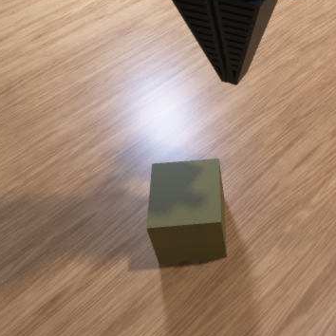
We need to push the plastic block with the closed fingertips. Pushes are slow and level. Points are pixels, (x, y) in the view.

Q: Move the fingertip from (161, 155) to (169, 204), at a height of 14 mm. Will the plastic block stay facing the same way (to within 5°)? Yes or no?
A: No

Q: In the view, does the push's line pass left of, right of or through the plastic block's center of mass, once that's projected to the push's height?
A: Left of it

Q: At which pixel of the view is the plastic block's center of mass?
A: (189, 210)
